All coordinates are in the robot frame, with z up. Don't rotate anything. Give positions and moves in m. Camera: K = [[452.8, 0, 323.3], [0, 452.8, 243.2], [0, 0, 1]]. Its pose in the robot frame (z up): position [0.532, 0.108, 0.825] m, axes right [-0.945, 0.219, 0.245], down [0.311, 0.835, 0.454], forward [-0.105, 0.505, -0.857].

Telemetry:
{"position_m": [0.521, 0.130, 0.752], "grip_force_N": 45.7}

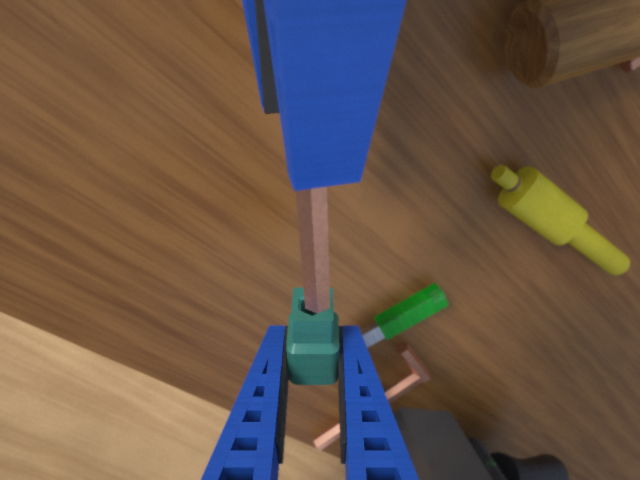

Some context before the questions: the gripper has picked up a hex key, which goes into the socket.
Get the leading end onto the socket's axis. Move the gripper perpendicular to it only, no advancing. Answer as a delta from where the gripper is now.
[-0.001, -0.002, -0.009]

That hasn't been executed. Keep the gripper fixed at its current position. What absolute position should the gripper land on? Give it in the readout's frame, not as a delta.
[0.521, 0.130, 0.752]
